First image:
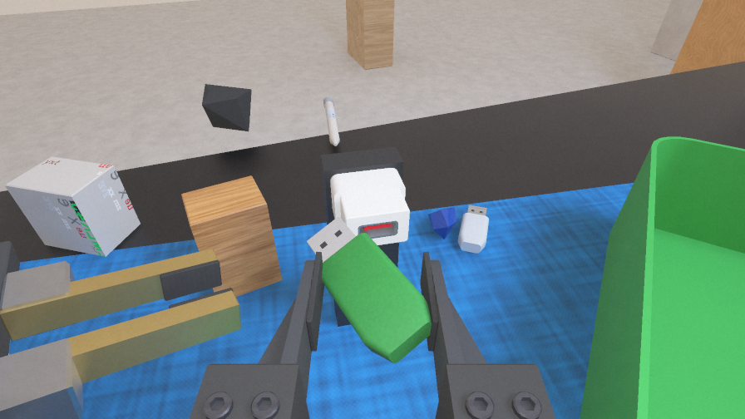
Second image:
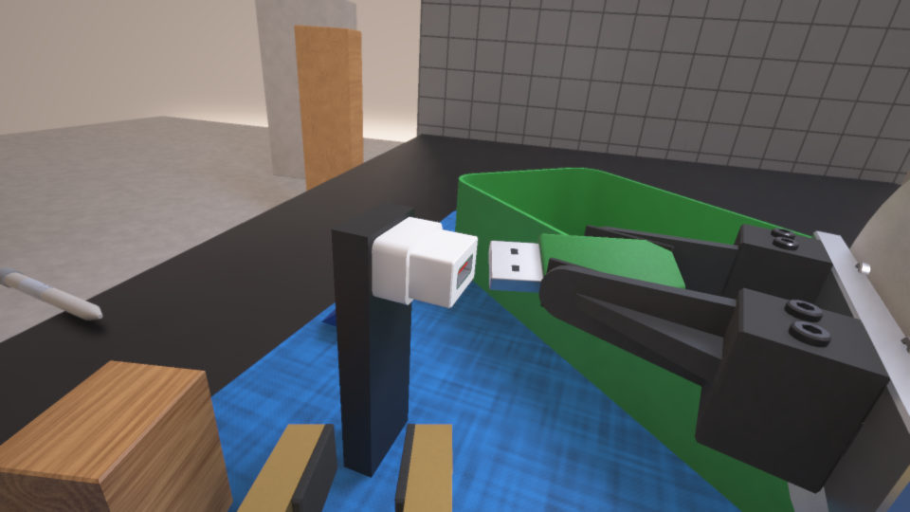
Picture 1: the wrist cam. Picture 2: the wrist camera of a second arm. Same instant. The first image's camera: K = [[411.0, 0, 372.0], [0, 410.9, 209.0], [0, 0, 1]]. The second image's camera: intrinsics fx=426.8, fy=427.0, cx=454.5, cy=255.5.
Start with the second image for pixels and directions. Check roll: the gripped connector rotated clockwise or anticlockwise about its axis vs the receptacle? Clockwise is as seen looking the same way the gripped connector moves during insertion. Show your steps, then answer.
Across its tip, its midline runs from (489, 246) to (490, 284)
Matched to the receptacle, that would run from (488, 254) to (491, 275)
So it's rolled about 24° anticlockwise
Final answer: Anticlockwise
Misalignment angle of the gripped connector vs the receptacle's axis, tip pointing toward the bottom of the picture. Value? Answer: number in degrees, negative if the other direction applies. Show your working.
Tip at (489, 264)
30 mm back along its center line: (614, 272)
If it were straight, that would be at (621, 292)
The difference has a component of 20.3 px toward the top of the picture
At about 4.36 px/mm, that's 20.3 / 4.36 = 4.7 mm
Its back end leans asin(4.7 / 30) = 9° that way, so its tip points toward the bottom of the picture
Final answer: 9
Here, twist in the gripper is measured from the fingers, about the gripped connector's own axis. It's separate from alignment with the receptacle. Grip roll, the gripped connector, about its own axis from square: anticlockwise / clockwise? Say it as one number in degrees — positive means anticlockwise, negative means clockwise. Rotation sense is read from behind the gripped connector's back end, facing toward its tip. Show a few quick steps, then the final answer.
Across its tip, its midline runs from (489, 246) to (490, 284)
Square in the fingers, that would run from (488, 254) to (491, 275)
So it's rolled about 24° anticlockwise
Final answer: 24
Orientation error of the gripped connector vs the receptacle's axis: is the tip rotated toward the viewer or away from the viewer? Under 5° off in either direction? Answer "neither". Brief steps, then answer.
If it were straight, the gripped connector would be seen about 78° from end-on
It's seen about 95° from end-on
Its back end leans 95 - 78 = 17° away from the viewer, so its tip points toward the viewer
Final answer: Toward
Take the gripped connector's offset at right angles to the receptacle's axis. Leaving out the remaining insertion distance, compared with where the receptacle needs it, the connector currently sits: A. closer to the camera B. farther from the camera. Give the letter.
A
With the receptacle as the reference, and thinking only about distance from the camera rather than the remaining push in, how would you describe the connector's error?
Closer to the camera than the target
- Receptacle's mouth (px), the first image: (378, 230)
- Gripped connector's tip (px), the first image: (325, 232)
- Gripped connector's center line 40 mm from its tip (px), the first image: (401, 329)
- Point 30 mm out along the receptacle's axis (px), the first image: (400, 297)
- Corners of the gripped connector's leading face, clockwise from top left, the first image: (305, 240), (338, 215), (344, 224), (312, 249)
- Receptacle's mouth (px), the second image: (464, 271)
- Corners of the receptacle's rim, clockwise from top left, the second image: (472, 255), (470, 270), (456, 287), (458, 271)
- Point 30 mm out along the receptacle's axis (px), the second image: (566, 293)
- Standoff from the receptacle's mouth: 11.7 mm
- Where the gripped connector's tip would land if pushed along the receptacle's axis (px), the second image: (444, 254)
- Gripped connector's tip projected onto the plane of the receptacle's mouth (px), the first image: (321, 208)
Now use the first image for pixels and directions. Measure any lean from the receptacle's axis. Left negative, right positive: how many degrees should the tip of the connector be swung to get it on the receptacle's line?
19°
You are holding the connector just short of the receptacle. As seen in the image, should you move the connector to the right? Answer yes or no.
Yes
